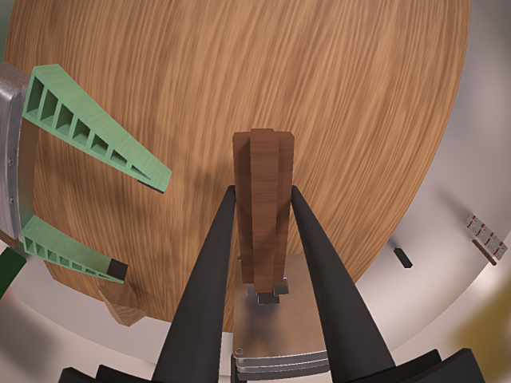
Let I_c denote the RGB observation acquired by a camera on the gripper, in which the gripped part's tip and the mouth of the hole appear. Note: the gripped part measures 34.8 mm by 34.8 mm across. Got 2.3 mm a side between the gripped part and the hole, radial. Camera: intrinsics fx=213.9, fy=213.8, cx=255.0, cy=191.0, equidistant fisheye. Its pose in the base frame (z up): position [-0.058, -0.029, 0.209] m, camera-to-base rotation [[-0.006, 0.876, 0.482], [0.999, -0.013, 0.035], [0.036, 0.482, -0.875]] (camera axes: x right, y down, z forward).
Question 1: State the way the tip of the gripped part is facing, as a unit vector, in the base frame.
[1.00, 0.02, 0.02]

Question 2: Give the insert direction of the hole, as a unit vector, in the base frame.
[1.00, 0.00, 0.00]

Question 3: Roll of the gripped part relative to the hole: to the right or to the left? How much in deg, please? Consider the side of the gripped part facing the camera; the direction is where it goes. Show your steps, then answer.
Across its tip, its midline runs from [242, 277] to [281, 276]
Matched to the hole, that would run from [242, 277] to [281, 275]
So it's rolled about 1° to the left
Answer: 1 degree left

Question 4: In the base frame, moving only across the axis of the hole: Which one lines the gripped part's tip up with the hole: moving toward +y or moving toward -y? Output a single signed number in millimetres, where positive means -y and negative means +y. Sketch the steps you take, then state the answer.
Move to the right ≈ 5.5 mm, along [0.00, 0.99, 0.12]
Move further from the camera ≈ 5.6 mm, along [0.00, 0.12, -0.99]
y: 5.5 × 0.99 + 5.6 × 0.12 = 6.1 mm
Answer: -6.1

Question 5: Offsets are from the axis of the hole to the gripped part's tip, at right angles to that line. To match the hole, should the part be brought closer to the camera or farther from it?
Farther

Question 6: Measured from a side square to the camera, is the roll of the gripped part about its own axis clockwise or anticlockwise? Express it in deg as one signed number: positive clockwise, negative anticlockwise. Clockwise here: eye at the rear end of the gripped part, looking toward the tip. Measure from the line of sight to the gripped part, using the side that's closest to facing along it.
-3

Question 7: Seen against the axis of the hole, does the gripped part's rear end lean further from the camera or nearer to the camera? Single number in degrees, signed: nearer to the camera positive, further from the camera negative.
-1

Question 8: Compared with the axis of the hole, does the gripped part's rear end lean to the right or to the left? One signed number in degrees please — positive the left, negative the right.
1

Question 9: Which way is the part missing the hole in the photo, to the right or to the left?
It's missing it to the left.

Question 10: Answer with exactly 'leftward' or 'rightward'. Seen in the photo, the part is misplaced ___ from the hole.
leftward
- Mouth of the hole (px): [267, 286]
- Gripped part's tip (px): [262, 277]
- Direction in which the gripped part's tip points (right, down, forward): [0.01, 0.89, 0.46]
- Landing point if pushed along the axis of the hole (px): [261, 290]
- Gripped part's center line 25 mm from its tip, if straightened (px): [263, 258]
